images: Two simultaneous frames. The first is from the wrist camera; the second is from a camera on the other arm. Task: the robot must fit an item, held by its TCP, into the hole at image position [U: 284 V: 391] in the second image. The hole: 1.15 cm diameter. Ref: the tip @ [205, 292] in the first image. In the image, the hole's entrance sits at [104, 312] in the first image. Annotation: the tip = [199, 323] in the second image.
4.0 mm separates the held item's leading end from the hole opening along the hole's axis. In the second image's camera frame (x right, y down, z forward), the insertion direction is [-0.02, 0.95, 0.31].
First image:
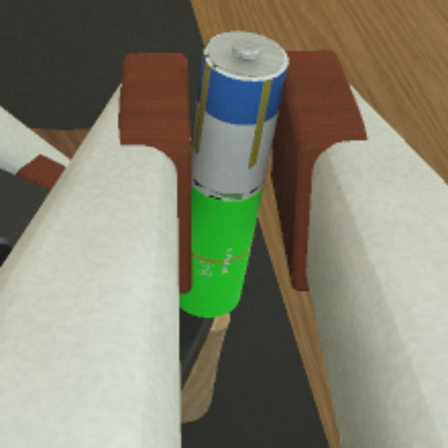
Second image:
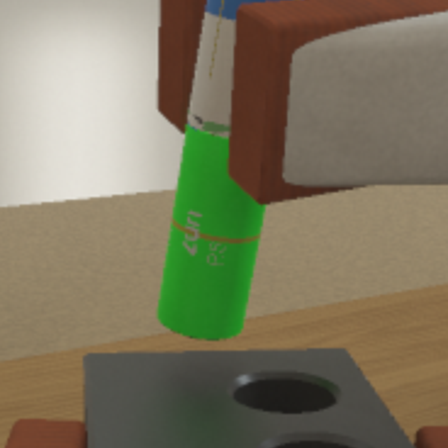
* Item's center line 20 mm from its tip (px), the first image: [222, 197]
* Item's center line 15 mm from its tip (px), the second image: [219, 205]
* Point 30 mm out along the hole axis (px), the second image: [297, 122]
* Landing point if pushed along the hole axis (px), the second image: [198, 354]
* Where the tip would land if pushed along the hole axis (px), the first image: [198, 310]
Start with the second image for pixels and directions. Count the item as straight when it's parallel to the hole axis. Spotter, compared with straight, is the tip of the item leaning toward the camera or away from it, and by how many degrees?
Away from the camera, 4°
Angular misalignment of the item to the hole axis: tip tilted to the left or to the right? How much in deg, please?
8° left
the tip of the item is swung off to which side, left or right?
left
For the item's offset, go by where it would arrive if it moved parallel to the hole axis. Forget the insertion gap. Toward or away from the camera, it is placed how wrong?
Too far away from the camera
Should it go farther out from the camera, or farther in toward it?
Farther in toward the camera, 10.9 mm.
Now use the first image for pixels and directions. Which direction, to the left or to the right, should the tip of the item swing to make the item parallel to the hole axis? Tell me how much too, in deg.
7° left
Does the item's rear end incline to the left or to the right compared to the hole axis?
Left
